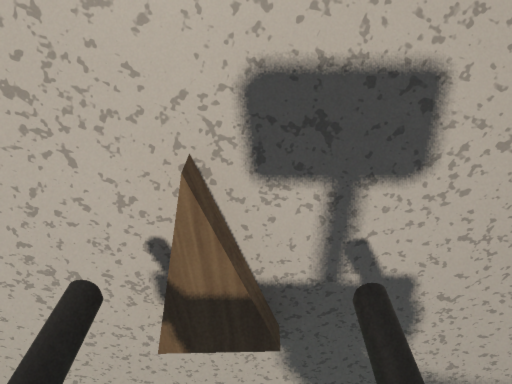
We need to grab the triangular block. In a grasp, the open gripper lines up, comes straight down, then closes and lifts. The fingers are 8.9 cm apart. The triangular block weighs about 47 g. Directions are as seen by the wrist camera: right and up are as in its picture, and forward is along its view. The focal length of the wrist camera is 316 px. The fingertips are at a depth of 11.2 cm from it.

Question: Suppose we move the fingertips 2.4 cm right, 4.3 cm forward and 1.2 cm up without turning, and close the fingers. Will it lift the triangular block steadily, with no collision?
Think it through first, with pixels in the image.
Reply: Open fingertips: (194, 240) and (376, 242)
Their height above the table: 0.5 cm
Way in: a finger hits the triangular block at (188, 254).
Answer: No.
